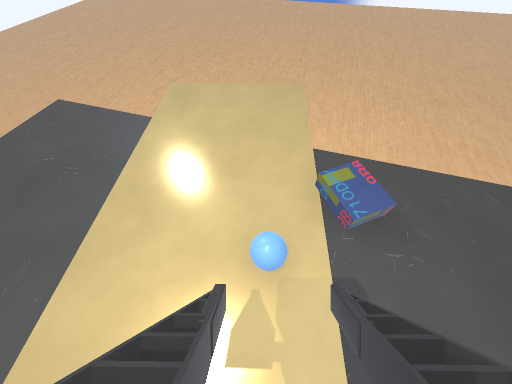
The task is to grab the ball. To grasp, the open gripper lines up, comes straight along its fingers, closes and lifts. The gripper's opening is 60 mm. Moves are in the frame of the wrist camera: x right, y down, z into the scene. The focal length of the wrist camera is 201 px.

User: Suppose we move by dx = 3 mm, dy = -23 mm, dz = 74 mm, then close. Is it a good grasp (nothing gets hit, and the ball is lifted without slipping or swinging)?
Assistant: No.

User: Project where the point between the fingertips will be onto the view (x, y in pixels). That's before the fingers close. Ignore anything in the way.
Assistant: (272, 231)

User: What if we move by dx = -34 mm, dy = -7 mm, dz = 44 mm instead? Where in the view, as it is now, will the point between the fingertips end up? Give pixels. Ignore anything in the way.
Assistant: (229, 259)

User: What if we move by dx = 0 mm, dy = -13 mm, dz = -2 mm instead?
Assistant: (278, 276)

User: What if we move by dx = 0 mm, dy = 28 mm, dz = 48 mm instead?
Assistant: (271, 301)

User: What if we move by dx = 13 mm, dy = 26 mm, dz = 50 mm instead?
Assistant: (287, 297)

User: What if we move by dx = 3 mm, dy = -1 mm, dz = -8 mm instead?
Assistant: (285, 303)

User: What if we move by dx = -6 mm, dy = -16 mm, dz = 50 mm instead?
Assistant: (263, 245)

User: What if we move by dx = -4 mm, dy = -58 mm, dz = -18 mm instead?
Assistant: (273, 197)
